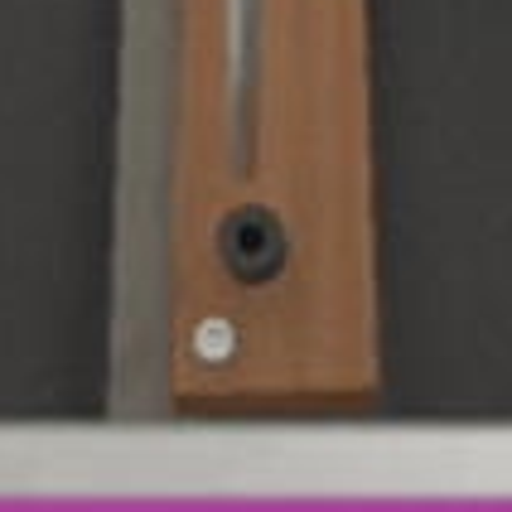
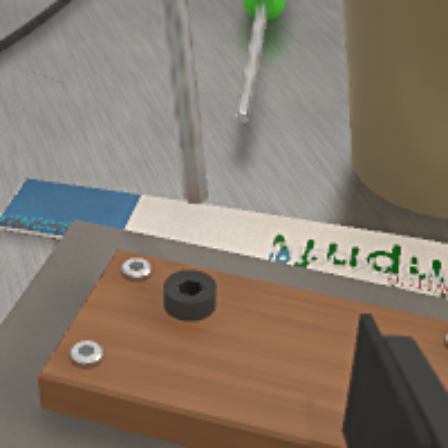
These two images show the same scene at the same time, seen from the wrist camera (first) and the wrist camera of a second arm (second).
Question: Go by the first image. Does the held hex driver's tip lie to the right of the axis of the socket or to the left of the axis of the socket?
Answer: right
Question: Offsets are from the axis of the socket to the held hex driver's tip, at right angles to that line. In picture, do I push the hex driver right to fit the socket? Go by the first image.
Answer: No
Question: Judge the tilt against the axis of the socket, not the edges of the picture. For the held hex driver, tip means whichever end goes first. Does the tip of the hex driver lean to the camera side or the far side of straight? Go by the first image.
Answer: It leans to the far side, by 6°.
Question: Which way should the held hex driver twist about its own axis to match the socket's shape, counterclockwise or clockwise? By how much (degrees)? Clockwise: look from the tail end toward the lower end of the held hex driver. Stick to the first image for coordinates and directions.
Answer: Hard to tell from this view: probably between 34° clockwise and 1° counterclockwise. I'd look again from closer, or from another side.
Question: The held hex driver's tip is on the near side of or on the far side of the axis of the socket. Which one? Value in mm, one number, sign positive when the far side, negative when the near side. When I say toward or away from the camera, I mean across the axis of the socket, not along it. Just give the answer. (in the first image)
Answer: 0.4
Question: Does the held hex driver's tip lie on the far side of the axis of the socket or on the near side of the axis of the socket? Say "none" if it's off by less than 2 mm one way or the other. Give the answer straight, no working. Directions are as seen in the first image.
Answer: none
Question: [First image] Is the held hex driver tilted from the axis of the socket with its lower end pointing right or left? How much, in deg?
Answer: left, 6°
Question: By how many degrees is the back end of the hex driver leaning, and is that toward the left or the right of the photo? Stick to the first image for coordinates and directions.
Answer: 6°, toward the right.
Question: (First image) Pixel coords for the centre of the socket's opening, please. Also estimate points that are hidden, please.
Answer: (250, 237)
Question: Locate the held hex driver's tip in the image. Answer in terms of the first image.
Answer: (243, 168)
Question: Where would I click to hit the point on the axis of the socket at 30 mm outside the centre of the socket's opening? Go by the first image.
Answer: (214, 129)
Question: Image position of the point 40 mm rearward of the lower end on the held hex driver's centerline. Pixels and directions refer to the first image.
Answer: (243, 27)
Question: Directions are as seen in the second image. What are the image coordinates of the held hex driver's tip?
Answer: (196, 198)
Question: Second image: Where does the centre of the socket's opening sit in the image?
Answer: (190, 286)
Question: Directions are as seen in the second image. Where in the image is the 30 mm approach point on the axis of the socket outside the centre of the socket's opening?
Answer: (194, 113)
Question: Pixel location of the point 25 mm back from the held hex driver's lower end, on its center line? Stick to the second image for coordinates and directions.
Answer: (178, 45)
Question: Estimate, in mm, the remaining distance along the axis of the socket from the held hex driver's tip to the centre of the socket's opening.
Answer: 17.4 mm
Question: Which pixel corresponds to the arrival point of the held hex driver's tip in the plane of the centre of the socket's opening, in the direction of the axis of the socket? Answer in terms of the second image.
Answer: (193, 293)
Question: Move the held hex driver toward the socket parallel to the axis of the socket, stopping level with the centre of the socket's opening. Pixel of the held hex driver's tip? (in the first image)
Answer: (262, 229)
